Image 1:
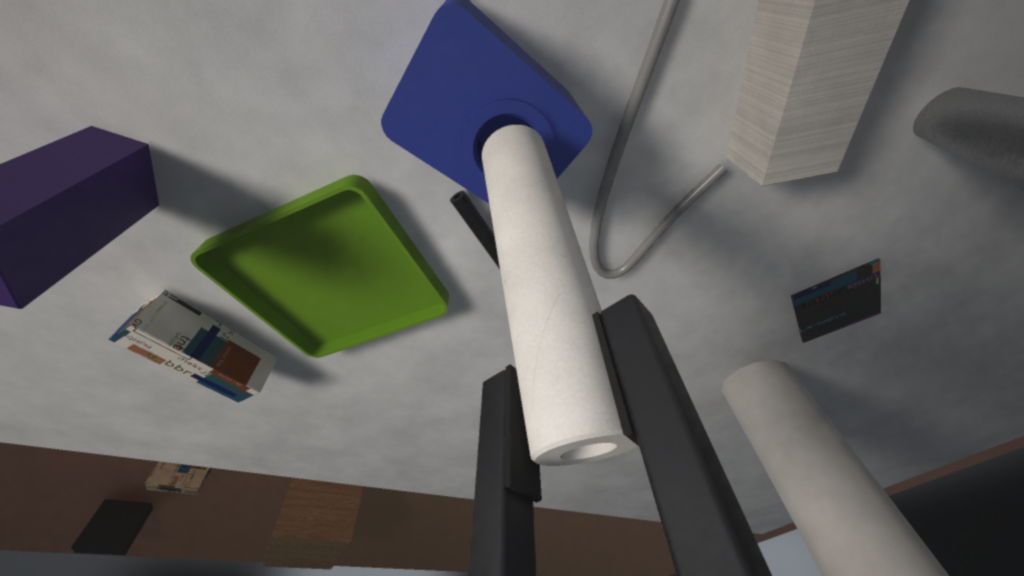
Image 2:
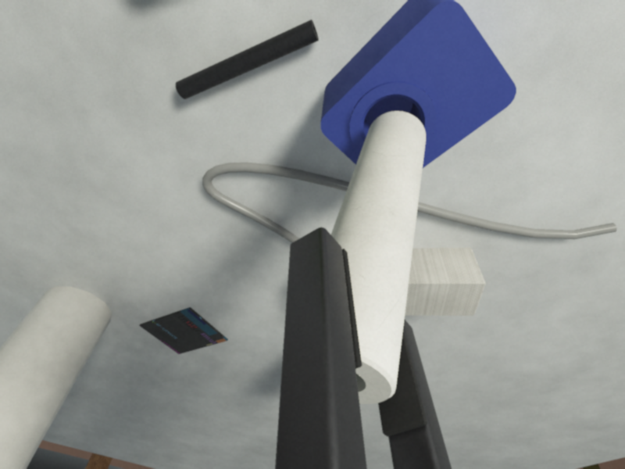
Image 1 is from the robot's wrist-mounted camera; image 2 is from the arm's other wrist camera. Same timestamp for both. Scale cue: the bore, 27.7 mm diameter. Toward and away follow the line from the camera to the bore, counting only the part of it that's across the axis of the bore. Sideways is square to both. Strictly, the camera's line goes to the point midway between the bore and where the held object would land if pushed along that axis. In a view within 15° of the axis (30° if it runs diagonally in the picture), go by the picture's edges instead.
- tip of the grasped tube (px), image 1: [513, 155]
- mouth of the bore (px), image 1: [508, 150]
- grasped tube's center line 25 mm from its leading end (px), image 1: [523, 193]
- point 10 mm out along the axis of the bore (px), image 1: [509, 159]
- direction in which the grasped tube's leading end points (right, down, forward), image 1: [-0.14, -0.79, 0.59]
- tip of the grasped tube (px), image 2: [396, 138]
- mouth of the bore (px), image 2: [392, 126]
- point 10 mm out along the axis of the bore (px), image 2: [394, 135]
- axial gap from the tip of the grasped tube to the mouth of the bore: 0.0087 m
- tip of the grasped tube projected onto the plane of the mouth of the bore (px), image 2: [394, 130]
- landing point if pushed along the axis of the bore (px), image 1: [512, 147]
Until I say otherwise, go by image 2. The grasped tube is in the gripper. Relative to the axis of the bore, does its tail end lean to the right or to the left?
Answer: left
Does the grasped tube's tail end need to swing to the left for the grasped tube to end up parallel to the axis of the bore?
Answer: no
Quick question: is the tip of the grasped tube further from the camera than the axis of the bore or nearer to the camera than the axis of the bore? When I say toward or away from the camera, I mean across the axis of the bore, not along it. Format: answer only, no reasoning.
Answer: further
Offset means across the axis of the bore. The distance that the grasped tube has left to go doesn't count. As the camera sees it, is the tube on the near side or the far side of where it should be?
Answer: the far side
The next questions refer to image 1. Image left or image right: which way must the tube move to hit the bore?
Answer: Image left
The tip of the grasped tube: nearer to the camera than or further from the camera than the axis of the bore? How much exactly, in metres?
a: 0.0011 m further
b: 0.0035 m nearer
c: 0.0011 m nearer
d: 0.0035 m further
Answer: c
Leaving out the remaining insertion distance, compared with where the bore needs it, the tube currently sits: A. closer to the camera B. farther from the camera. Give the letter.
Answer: A
